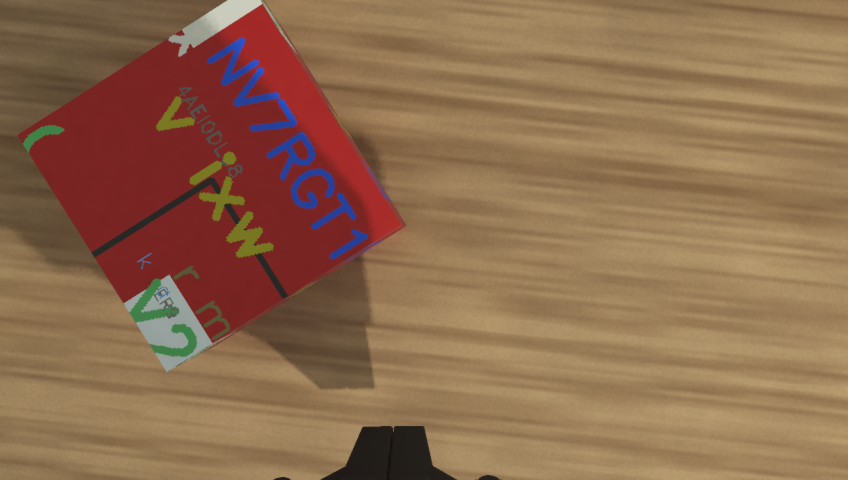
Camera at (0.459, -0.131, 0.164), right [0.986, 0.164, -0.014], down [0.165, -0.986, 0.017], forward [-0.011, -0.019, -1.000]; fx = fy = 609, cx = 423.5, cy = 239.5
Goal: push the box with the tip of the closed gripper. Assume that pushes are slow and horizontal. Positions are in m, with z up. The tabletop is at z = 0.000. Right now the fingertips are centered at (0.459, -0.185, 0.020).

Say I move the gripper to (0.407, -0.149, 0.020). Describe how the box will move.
It slides, and turns clockwise by about 30° (seen from above).
